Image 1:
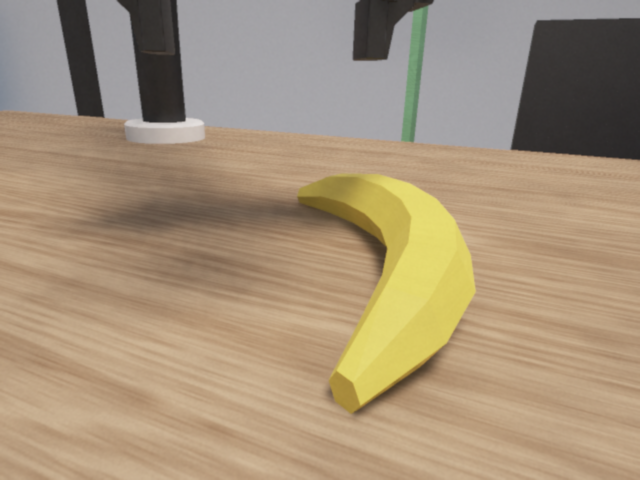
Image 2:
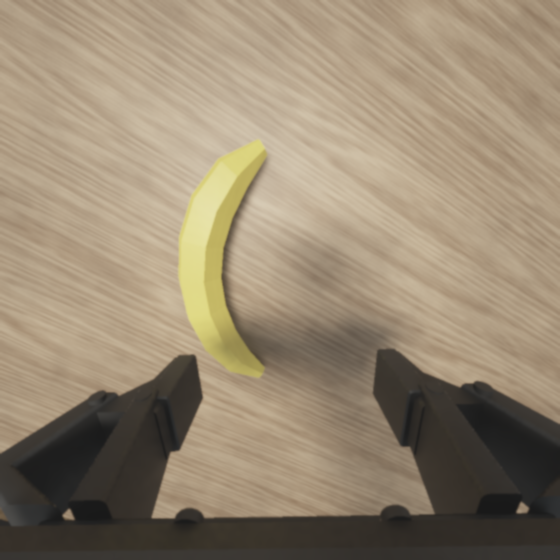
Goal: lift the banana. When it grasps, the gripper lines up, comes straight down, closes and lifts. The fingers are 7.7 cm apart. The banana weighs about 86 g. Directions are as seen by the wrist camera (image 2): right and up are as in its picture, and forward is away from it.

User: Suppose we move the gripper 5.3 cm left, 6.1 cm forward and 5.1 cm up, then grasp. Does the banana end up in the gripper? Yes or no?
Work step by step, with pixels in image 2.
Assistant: Open fingertips: (161, 269) and (264, 265)
Their height above the table: 0.9 cm
Way in: clear.
The fingers overlap it by 1.8 cm from their tips.
Width at the pads: 3.3 cm
Once gripped, the pads press on it about 5° from head-on.
Weight: about 86 g
Center of mass: (214, 277), 1.1 cm horizontally from the middle of where it's gripped
The pads can hold that.
Answer: Yes

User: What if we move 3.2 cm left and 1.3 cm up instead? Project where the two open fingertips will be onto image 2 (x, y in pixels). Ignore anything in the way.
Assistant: (129, 347) and (302, 342)

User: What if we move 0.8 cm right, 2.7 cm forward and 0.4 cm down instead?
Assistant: (232, 362) and (366, 358)

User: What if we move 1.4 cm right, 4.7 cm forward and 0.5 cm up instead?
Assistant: (248, 336) and (363, 332)

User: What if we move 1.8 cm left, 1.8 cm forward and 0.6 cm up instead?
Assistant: (179, 349) and (324, 345)

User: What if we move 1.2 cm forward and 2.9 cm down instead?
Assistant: (209, 423) and (363, 419)

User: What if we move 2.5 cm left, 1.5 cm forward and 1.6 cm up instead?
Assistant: (164, 332) and (312, 328)

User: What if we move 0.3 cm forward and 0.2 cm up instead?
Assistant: (203, 369) and (370, 364)

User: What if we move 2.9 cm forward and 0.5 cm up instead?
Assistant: (219, 344) and (351, 340)
